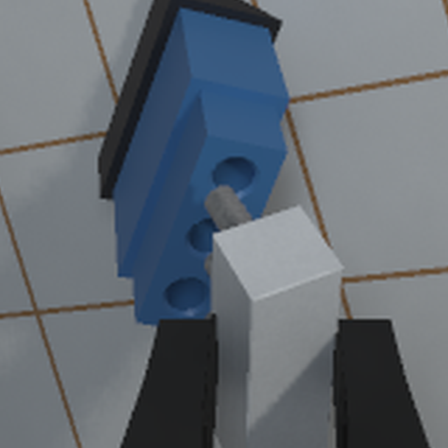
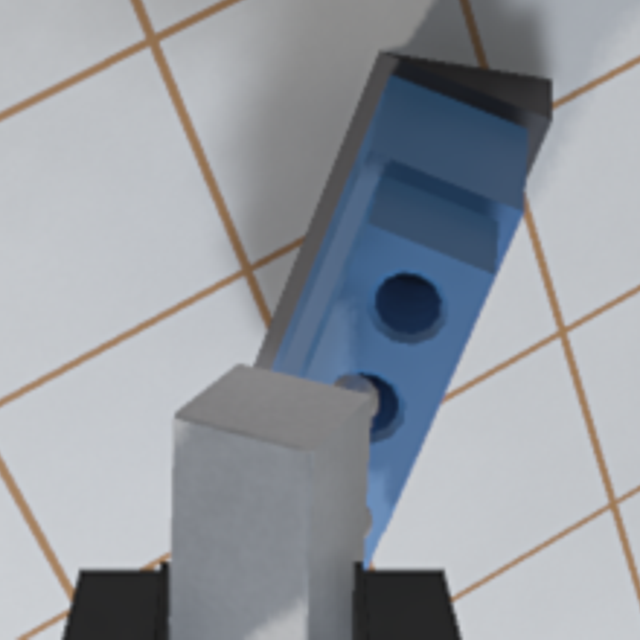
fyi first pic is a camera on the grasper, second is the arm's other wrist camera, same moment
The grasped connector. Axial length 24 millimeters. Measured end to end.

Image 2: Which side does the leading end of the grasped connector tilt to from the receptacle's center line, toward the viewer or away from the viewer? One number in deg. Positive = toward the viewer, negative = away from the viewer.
-2
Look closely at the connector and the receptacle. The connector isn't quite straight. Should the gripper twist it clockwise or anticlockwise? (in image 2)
clockwise
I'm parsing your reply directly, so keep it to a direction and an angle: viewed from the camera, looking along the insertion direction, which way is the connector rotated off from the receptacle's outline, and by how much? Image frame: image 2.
counterclockwise 19°
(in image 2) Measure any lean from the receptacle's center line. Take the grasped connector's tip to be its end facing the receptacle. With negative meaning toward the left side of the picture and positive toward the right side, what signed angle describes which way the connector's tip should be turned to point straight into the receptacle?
-18°
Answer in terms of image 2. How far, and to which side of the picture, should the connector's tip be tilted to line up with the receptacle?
18° to the left
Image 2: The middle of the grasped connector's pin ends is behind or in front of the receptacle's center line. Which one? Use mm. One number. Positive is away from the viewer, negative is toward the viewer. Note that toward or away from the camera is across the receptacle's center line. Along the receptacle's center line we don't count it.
5.2
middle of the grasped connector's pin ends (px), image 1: (218, 260)
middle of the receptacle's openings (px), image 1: (210, 239)
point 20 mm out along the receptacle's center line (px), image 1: (224, 331)
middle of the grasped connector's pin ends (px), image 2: (350, 516)
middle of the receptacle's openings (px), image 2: (365, 406)
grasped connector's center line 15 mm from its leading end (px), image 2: (281, 590)
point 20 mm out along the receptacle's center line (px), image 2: (342, 520)
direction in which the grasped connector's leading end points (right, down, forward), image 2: [0.45, -0.11, 0.89]
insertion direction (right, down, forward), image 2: [0.16, -0.22, 0.96]
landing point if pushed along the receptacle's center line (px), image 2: (362, 453)
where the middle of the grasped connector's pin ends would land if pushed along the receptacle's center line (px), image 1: (210, 212)
